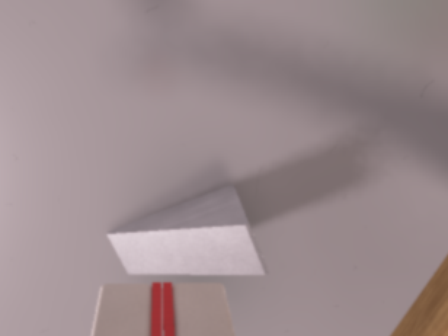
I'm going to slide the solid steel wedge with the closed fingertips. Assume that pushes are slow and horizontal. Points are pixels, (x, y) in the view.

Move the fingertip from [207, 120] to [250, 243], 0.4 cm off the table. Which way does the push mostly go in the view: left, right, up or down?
down

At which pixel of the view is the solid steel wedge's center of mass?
[199, 236]

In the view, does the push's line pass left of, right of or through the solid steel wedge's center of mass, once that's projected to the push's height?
Right of it

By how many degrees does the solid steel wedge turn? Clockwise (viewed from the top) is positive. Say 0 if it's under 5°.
51
